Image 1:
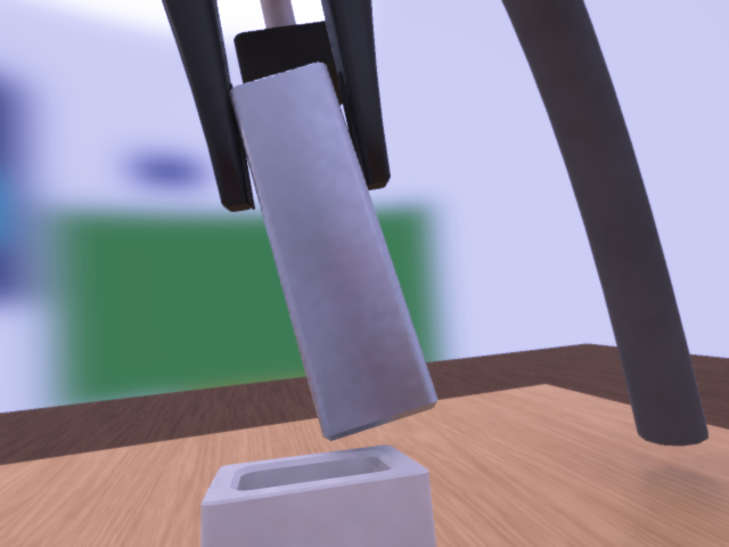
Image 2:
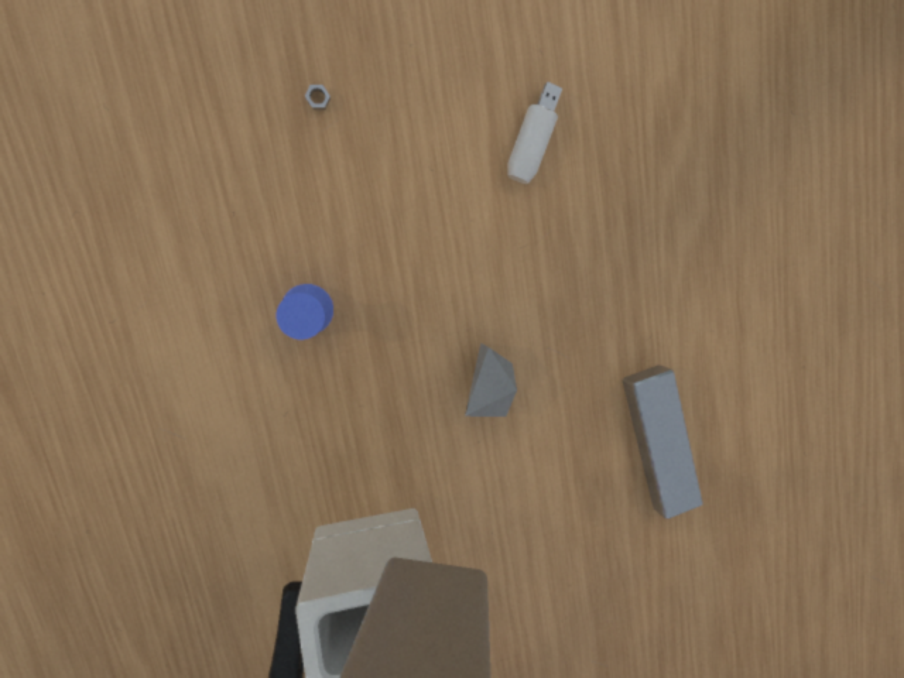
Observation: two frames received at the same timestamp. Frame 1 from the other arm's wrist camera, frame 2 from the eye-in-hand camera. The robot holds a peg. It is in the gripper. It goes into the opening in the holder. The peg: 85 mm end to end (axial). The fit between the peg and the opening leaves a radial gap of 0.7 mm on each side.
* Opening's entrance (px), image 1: [314, 467]
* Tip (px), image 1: [382, 420]
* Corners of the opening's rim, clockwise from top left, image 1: [241, 467], [374, 450], [397, 467], [234, 490]
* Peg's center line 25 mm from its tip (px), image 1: [348, 310]
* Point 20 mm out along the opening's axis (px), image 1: [308, 354]
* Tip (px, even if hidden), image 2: [434, 590]
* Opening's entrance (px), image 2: [374, 637]
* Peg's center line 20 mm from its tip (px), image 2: [425, 638]
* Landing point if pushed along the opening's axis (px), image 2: [431, 580]
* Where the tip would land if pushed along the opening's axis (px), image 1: [384, 445]
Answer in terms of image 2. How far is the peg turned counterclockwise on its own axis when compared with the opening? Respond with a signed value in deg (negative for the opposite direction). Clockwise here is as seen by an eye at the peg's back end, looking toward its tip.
-14
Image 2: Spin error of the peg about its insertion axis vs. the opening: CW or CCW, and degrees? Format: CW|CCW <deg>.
CW 14
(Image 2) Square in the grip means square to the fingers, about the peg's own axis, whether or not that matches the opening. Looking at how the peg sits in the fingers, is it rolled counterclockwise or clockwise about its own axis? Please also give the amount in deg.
8° clockwise
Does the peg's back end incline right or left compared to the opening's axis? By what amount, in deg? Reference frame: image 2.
12° left
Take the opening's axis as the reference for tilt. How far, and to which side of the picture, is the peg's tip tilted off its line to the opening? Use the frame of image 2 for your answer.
12° to the right
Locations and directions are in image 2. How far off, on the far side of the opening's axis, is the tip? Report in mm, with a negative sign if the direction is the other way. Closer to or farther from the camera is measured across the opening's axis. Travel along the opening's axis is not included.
-11
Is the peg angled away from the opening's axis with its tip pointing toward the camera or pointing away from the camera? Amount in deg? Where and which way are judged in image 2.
2° away
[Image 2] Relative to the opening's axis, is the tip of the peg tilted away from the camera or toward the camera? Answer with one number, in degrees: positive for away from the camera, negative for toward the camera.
2
